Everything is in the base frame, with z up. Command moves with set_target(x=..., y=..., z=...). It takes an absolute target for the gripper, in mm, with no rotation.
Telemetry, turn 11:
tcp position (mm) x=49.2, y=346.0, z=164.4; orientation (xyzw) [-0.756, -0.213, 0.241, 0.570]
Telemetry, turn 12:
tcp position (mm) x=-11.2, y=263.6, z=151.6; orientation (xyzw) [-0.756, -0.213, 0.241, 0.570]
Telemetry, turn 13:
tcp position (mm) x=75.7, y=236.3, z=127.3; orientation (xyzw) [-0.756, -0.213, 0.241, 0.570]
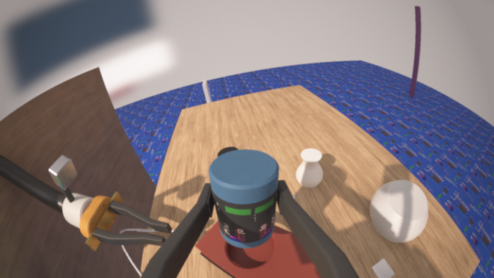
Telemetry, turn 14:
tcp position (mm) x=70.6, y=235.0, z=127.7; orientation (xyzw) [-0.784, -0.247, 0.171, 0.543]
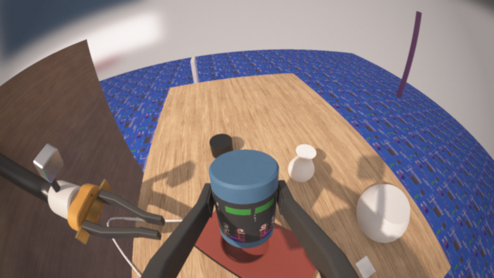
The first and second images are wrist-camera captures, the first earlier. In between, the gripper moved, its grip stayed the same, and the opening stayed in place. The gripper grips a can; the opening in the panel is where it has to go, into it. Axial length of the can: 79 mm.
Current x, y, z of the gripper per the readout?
x=70.6, y=235.0, z=127.7
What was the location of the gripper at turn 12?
x=-11.2, y=263.6, z=151.6
